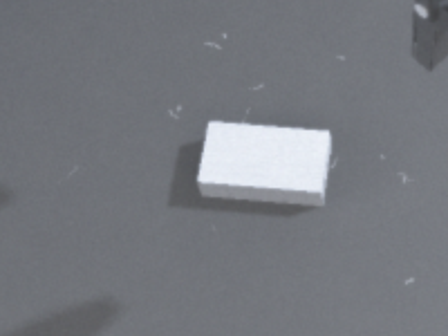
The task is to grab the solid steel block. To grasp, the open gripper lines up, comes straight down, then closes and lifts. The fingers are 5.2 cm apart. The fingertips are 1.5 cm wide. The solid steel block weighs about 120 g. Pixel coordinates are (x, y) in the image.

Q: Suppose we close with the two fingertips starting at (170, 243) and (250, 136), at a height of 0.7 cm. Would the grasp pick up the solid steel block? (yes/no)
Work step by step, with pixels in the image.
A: Way in: a finger hits the solid steel block at (241, 124).
Answer: no
